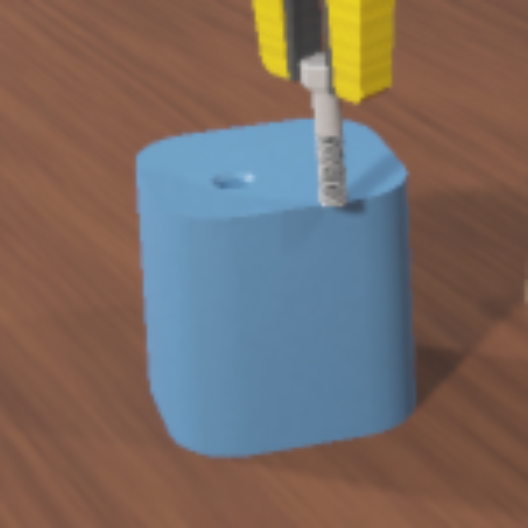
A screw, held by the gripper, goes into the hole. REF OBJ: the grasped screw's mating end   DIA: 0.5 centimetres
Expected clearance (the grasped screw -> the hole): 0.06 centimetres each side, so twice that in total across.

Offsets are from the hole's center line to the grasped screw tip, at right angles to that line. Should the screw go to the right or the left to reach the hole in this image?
The left

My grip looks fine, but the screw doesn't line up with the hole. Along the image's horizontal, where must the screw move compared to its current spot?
To the left of it.

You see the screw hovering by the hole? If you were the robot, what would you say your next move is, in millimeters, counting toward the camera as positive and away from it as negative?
-15.9 mm

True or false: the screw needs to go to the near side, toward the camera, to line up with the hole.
False

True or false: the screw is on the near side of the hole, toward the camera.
True
